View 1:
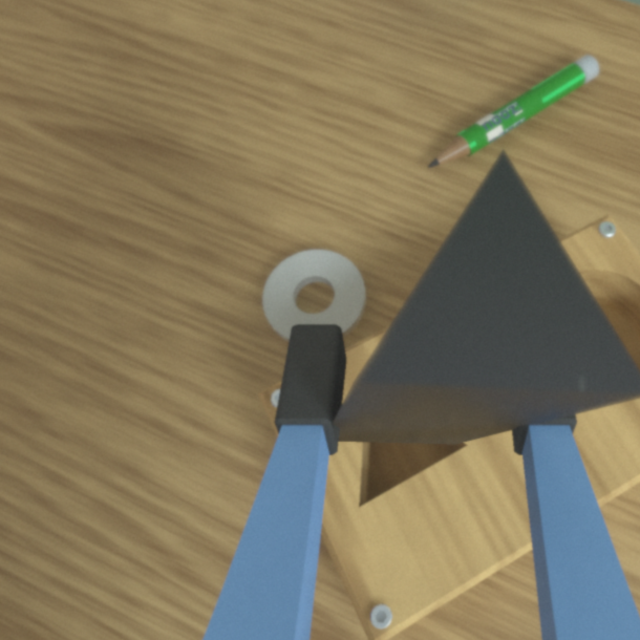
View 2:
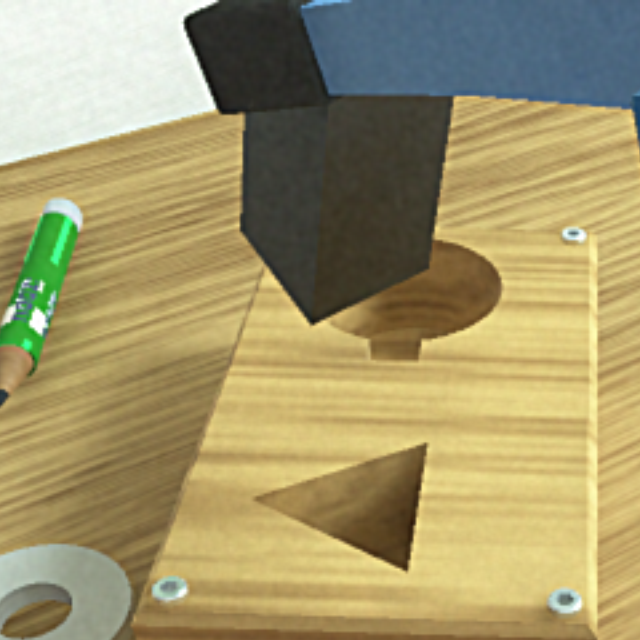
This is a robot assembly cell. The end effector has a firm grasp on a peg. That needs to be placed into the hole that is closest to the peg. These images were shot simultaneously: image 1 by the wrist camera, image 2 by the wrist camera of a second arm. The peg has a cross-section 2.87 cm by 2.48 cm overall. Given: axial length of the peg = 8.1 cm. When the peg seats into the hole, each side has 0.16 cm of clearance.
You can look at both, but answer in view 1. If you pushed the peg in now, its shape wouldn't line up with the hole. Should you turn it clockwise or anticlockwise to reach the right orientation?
Turn it anticlockwise.

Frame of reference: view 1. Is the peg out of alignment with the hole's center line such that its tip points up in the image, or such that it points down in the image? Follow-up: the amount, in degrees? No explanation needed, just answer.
up, 6.5 degrees

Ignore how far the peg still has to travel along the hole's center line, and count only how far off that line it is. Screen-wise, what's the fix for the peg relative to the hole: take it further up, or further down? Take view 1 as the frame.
Take it further down on the screen.

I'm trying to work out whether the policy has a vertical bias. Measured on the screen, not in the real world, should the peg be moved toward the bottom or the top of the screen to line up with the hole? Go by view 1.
Bottom

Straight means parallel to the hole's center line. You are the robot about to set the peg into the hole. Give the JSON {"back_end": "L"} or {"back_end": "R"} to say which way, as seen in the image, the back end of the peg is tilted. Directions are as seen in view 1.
{"back_end": "R"}

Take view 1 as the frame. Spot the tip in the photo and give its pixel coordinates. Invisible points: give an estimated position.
(392,403)

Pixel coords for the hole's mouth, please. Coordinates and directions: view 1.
(397,443)

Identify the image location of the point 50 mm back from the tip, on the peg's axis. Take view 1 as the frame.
(440,361)

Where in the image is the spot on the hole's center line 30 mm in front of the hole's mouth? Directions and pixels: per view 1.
(392,421)

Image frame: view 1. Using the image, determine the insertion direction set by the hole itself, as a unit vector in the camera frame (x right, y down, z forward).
[0.00, 0.41, 0.91]

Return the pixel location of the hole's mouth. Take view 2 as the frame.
(362,501)

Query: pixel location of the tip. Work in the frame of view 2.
(328,273)

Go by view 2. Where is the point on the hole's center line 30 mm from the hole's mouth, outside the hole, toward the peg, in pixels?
(341,356)

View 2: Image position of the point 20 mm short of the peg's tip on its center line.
(340,136)

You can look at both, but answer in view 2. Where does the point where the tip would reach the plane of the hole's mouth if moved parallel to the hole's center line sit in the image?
(360,498)

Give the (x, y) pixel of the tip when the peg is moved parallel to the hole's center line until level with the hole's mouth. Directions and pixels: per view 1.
(399,440)
